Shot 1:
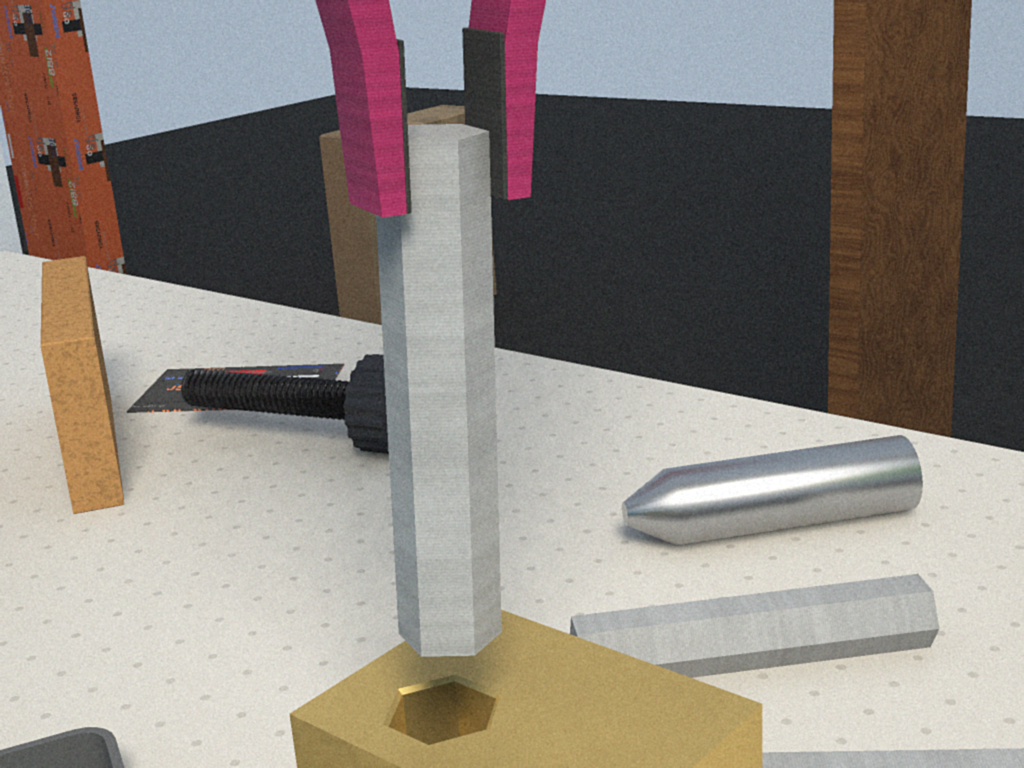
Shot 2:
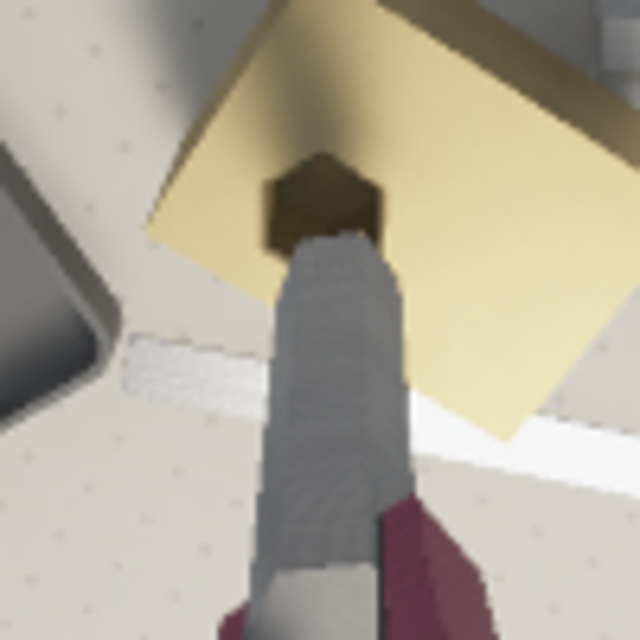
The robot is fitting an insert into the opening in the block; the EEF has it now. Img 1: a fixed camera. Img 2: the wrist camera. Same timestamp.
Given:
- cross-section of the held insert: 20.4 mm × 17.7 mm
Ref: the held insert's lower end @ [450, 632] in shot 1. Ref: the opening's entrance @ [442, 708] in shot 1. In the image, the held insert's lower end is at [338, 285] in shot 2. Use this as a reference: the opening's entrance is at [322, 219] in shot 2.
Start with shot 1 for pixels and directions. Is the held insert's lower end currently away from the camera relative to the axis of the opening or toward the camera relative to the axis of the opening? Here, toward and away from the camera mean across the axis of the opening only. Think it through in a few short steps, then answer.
Shot 1: leading end at [450, 632], opening at [442, 708]
Shot 2: leading end at [338, 285], opening at [322, 219]
Let g be the gap along the axis, d the offset away from shot 1's camera, and s the offset to the right in shot 1
s ≈ 3.0 mm
In shot 1 it looks 14.3 mm out along the axis: 0.84 g + 0.55 d = 14.3
In shot 2 it looks 10.4 mm out along the axis: 0.38 g - 0.86 d - 0.34 s = 10.4
Solving: g = 19.9 mm, d = -4.5 mm
Answer: Toward
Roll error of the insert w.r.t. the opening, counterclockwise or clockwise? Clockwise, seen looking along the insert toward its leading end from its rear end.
Clockwise
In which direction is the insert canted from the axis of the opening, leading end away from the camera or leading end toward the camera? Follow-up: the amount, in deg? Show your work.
If it were straight, the insert would be seen about 60° from end-on
It's seen about 60° from end-on
Its rear end leans 60 - 60 = 0°
Answer: 0°
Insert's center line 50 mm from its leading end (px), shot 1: [440, 395]
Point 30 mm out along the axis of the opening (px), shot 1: [429, 579]
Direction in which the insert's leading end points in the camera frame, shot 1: [0.02, 0.94, 0.33]
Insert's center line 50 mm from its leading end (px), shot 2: [336, 428]
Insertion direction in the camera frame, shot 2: [0.04, -0.55, 0.84]
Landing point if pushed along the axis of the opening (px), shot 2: [344, 239]
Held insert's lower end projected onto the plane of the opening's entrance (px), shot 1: [458, 719]
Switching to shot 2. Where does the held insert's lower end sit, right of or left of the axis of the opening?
Right
